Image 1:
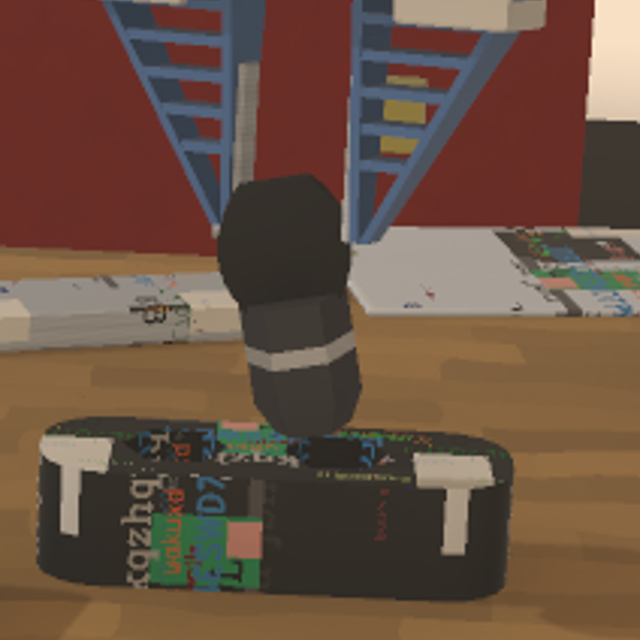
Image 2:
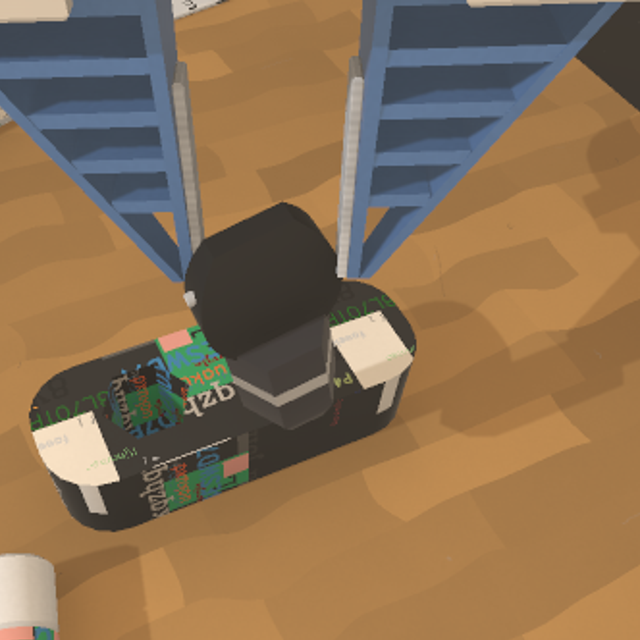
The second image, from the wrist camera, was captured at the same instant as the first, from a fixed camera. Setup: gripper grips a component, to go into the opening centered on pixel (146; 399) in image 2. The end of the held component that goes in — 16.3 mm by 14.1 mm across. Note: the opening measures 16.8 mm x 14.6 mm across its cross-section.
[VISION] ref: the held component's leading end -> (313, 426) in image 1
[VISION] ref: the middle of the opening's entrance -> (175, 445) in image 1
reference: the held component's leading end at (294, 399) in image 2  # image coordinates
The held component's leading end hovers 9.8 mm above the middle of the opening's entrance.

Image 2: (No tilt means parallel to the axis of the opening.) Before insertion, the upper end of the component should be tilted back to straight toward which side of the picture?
Right
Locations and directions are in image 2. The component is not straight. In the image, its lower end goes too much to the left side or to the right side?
right
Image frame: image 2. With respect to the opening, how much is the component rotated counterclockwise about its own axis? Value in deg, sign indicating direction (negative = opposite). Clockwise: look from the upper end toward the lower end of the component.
-1
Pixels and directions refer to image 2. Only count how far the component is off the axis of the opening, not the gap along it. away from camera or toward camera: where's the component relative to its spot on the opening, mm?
toward camera, 9 mm
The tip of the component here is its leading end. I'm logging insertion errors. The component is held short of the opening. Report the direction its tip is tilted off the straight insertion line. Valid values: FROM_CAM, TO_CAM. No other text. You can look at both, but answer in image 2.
FROM_CAM
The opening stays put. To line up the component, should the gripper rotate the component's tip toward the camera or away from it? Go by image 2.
Rotate the tip 2° toward the camera.
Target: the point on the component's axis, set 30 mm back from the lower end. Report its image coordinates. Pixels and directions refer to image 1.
(282, 233)
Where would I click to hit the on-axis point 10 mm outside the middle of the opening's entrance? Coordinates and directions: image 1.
(178, 384)
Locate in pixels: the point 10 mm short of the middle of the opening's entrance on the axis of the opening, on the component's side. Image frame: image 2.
(139, 365)
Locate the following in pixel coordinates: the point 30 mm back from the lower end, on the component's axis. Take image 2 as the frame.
(260, 276)
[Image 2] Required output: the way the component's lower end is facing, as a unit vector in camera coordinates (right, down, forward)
[0.20, 0.43, 0.88]
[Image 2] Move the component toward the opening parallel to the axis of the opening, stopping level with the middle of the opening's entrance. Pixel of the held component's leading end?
(290, 432)
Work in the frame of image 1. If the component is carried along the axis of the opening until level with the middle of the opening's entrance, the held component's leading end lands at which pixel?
(309, 488)
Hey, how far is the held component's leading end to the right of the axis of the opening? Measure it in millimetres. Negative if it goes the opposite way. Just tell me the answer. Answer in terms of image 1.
21
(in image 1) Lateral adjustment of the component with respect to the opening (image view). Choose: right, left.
Left
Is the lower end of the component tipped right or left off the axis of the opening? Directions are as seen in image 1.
right
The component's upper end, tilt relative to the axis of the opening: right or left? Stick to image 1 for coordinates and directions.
left
